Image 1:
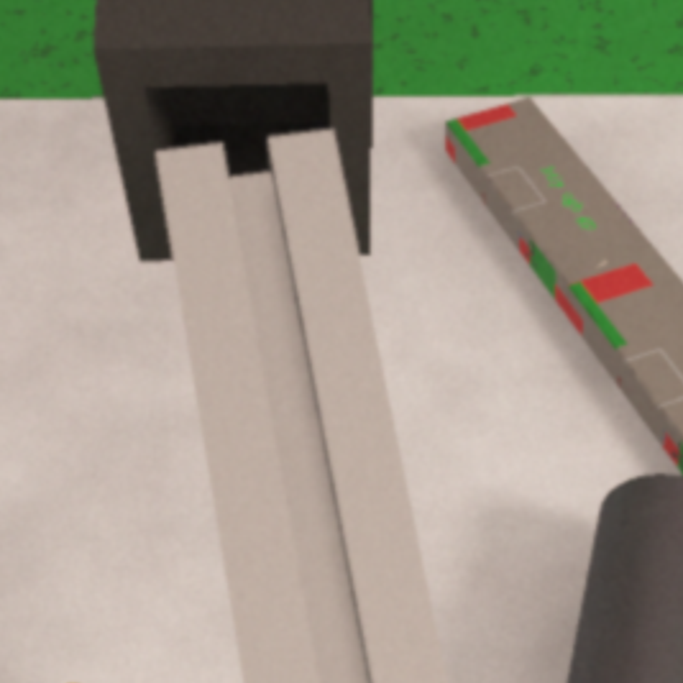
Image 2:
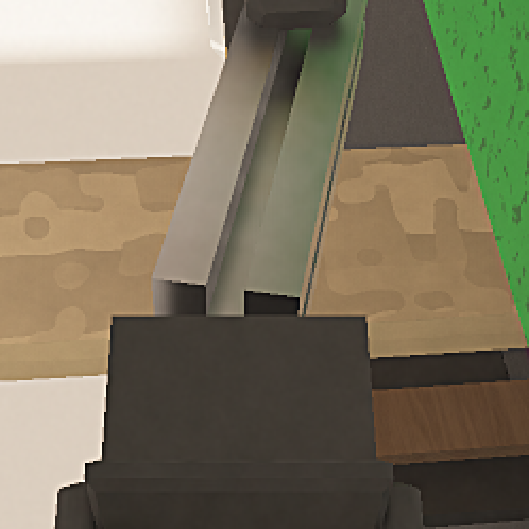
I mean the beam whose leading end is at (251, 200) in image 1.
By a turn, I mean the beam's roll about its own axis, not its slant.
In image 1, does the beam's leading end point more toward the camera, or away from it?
away
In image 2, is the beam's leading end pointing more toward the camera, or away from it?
toward
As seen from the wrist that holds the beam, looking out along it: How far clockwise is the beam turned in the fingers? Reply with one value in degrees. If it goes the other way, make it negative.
1.3
